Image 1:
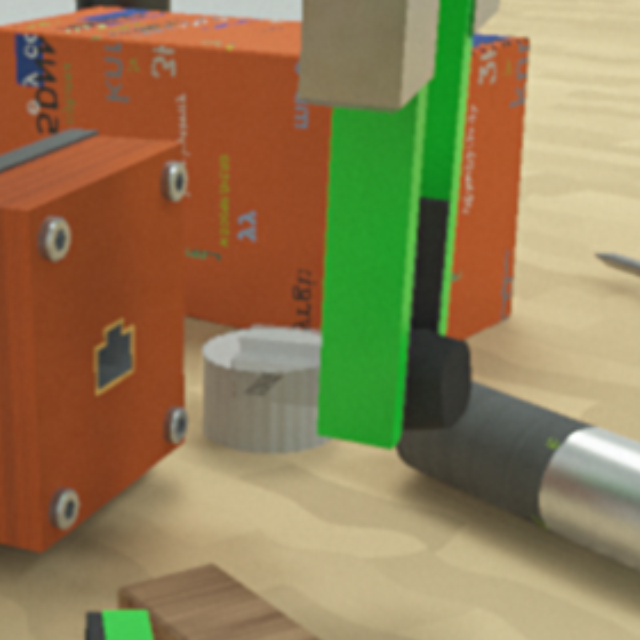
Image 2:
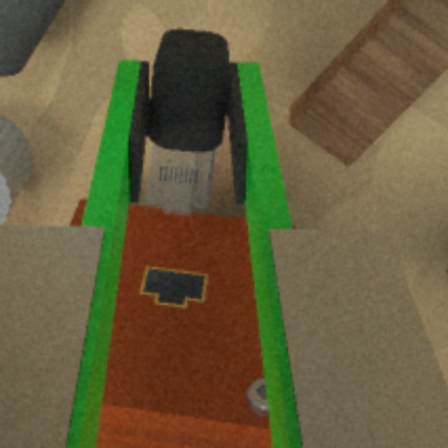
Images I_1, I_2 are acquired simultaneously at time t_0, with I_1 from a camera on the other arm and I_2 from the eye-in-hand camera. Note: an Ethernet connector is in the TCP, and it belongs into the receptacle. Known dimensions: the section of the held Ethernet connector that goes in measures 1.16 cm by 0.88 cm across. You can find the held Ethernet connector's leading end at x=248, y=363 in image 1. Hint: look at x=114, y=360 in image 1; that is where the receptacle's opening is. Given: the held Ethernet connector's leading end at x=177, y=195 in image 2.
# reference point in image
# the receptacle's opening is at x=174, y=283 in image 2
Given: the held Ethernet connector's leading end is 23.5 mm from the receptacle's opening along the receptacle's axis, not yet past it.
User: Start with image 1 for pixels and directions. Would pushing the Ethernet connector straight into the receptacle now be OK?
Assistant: No. Swing the Ethernet connector's back end 2.2 deg toward the bottom of the picture and 4.1 deg further from the camera, pivoting on its tip. Twist it 6.5 deg clockwise, as seen from its back end. Move the Ethernet connector 2.6 mm toward the bottom of the picture and 0.8 mm further from the camera. Then push it straight in.
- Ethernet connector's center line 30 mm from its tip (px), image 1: x=436, y=382
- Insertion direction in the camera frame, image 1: [-0.85, -0.15, 0.51]
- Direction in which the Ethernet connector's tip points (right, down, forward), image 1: [-0.81, -0.11, 0.57]
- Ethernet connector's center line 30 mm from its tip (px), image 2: x=193, y=60
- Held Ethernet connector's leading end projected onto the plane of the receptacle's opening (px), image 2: x=171, y=293
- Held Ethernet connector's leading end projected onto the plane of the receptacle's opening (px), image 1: x=114, y=343
